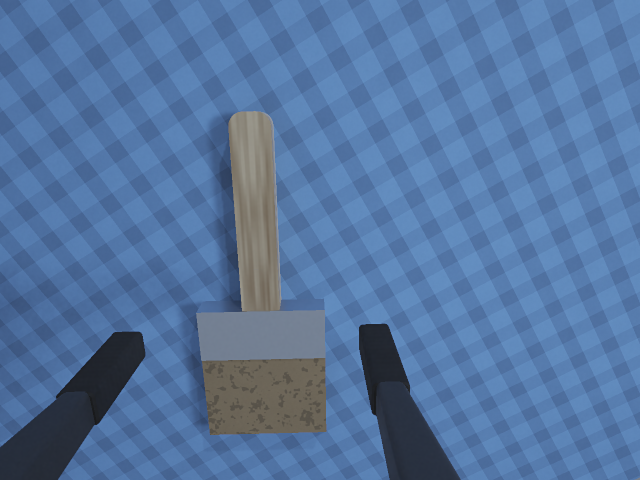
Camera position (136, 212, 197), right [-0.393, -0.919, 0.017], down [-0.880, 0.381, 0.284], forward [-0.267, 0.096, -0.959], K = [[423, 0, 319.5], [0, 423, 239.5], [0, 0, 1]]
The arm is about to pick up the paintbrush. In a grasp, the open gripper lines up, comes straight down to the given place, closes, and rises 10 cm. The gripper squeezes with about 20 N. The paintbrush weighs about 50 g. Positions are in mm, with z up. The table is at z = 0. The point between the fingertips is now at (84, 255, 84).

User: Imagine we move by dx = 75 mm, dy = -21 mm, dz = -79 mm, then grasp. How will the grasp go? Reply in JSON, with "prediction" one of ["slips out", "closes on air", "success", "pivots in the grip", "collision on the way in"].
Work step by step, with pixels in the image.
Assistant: Open fingertips: (168, 85) and (319, 82)
Their height above the table: 5 mm
Way in: clear.
Between the pads: nothing. They close 8 mm to the side of it.
Answer: {"prediction": "closes on air"}
